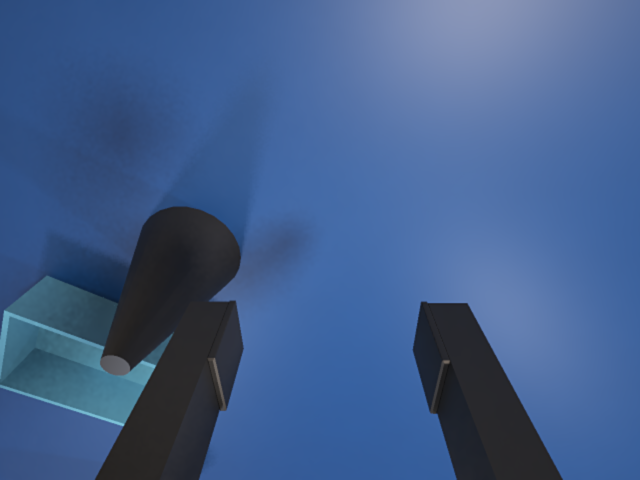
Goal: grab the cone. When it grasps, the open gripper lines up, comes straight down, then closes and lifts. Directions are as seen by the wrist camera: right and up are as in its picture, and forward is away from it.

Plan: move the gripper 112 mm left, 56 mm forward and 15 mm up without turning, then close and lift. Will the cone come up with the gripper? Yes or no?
No

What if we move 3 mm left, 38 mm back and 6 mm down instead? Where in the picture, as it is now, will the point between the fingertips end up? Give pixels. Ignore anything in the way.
[319, 388]

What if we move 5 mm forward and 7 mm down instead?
[327, 341]

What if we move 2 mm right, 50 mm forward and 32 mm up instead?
[329, 235]

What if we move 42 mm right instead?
[447, 325]

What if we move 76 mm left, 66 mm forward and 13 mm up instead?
[185, 271]

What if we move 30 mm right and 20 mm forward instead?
[400, 313]

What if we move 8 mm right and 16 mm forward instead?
[346, 315]

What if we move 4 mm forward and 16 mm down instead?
[327, 366]
